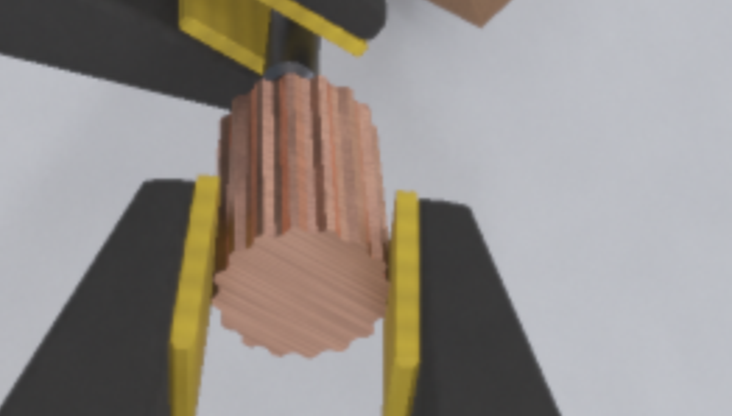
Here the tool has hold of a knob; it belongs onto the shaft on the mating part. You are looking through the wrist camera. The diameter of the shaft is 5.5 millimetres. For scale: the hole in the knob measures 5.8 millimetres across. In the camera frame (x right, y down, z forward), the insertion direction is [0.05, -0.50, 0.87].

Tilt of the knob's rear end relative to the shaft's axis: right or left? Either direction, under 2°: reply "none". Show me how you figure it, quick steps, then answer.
Leading end at [297, 137]
10 mm back along its center line: [300, 211]
If it were straight, that would be at [291, 206]
The difference has a component of 9.2 px right
At about 11.66 px/mm, that's 9.2 / 11.66 = 0.8 mm
Its rear end leans asin(0.8 / 10) = 5° that way, so its leading end points left
Final answer: right
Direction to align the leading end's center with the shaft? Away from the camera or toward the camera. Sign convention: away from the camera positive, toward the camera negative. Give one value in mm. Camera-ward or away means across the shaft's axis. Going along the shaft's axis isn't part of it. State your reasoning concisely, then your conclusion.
Leading end at [297, 137], shaft at [288, 90]
Gap along the axis ≈ 7.2 mm
Pushed straight on, it lands at [301, 92]
Its miss has a component of 0.6 px away from the camera
Scale that way ≈ 8.58 px/mm
Offset = 0.6 / 8.58 = 0.1 mm
Final answer: -0.1
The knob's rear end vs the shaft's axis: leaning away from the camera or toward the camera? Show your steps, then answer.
If it were straight, the knob would be seen about 37° from end-on
It's seen about 40° from end-on
Its rear end leans 40 - 37 = 3° away from the camera, so its leading end points toward the camera
Final answer: away
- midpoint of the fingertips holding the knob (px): [304, 227]
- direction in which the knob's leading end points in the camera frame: [-0.03, -0.55, 0.84]
